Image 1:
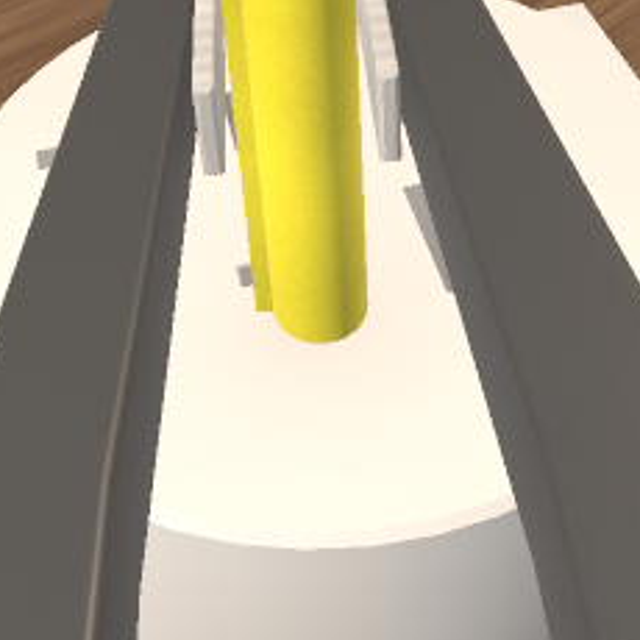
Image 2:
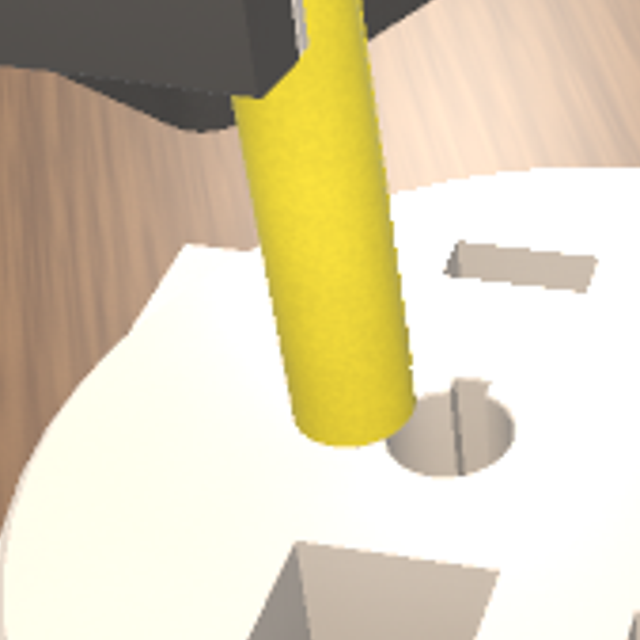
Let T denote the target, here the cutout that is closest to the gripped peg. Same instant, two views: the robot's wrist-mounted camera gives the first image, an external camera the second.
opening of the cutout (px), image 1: (299, 263)
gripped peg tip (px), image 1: (320, 306)
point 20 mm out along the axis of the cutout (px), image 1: (290, 162)
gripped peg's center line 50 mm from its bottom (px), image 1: (300, 26)
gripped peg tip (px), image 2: (355, 410)
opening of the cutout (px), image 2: (449, 432)
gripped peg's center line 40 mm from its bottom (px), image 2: (302, 96)
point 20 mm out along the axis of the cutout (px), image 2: (435, 285)
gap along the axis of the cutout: 2 mm
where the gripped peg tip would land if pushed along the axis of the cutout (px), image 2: (357, 424)
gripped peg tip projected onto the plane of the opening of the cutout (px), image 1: (321, 316)

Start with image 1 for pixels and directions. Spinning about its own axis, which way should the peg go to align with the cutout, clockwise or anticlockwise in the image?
It should go anticlockwise.

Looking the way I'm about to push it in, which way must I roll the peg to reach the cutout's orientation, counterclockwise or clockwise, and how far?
Counterclockwise, 17.2°.

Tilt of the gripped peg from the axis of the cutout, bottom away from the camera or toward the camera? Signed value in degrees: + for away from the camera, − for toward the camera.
1.8

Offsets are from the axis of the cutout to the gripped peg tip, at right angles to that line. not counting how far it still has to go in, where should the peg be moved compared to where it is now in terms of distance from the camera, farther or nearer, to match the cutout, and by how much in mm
farther, 10 mm

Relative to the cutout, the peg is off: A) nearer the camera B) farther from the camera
A

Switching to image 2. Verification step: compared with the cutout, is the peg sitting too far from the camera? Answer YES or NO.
YES
